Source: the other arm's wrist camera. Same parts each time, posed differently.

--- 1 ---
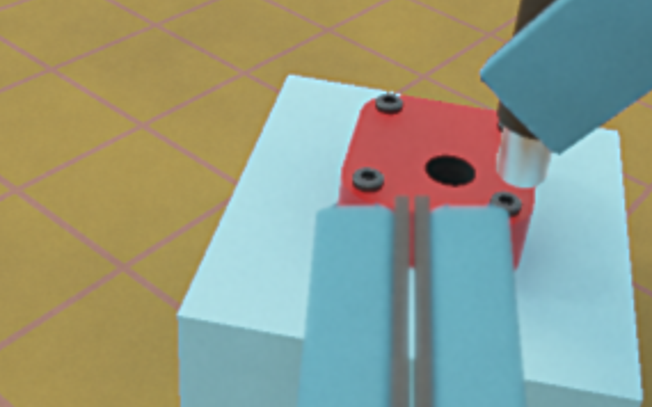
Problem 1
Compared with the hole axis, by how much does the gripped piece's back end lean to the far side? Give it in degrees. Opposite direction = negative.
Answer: -1

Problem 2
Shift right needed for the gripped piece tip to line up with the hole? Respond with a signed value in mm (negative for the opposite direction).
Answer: -12.3
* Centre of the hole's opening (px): (450, 170)

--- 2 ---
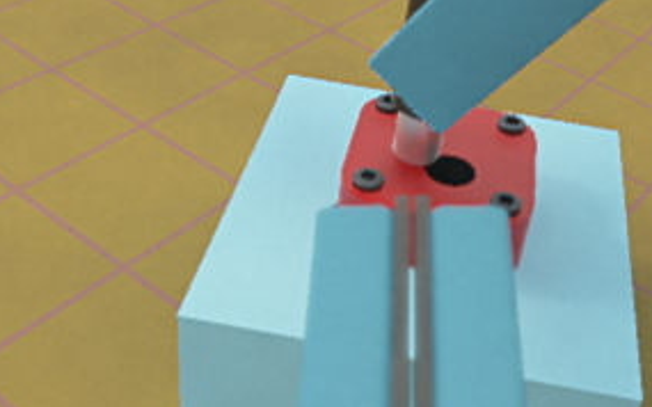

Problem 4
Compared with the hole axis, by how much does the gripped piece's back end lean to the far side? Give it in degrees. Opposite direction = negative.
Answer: 0

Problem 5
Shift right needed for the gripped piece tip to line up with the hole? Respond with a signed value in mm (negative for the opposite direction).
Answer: 7.0
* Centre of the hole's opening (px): (450, 170)

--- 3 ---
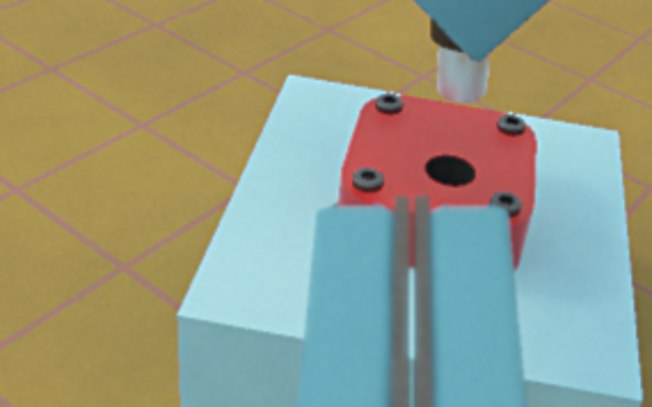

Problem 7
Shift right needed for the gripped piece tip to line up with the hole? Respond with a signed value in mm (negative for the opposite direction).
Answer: 0.6
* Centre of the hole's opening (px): (450, 170)

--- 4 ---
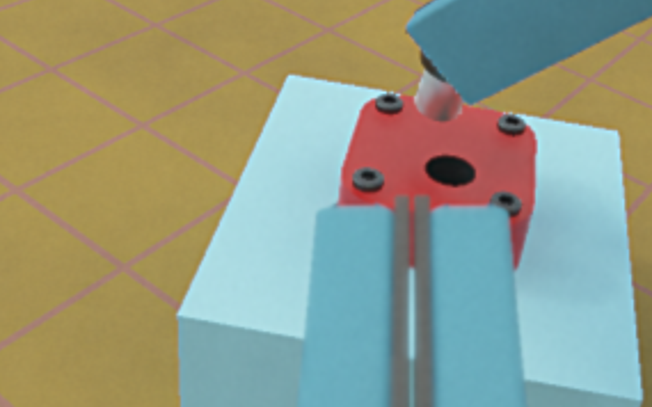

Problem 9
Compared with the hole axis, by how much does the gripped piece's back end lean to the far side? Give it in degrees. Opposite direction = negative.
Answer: -10

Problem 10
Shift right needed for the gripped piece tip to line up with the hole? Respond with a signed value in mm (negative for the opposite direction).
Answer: 4.4
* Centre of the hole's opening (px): (450, 170)

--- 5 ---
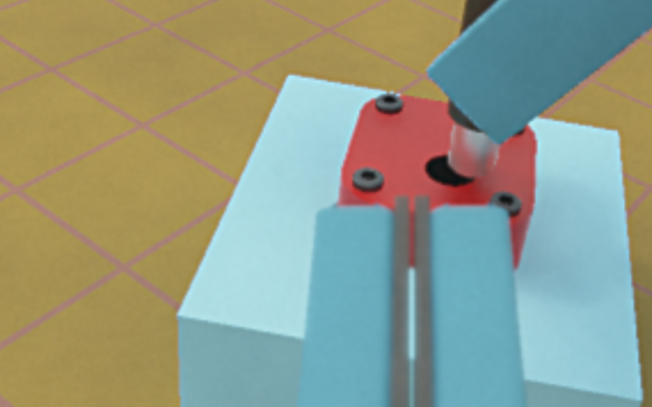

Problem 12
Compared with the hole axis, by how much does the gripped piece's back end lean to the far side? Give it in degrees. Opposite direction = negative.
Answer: 0

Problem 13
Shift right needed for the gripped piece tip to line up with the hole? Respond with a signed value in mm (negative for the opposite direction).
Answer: -3.6
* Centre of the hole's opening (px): (450, 170)

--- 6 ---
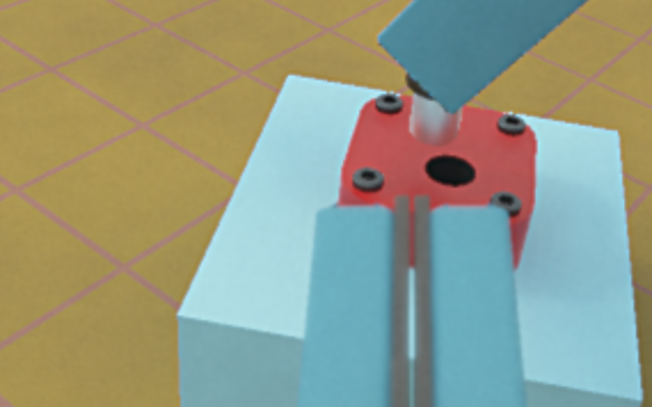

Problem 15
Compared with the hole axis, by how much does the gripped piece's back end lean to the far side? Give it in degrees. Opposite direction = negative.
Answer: -3

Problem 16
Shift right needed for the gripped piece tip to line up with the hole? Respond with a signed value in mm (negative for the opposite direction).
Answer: 4.2
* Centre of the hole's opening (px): (450, 170)

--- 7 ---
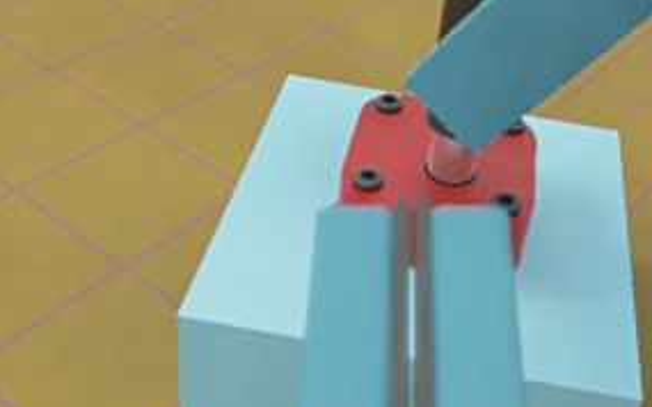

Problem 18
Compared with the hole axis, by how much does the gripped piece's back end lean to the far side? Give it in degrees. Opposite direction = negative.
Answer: 0

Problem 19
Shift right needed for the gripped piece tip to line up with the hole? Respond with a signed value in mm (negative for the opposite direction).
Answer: 0.0
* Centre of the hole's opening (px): (450, 170)
